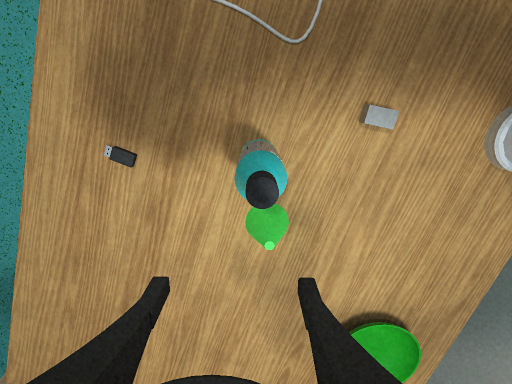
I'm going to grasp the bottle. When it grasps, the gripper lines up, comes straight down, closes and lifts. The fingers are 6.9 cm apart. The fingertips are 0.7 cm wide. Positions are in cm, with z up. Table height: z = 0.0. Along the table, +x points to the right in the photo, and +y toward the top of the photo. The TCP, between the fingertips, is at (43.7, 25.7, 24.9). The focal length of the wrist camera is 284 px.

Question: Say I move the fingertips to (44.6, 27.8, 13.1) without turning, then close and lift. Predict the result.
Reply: It's held firmly, and lifts cleanly.
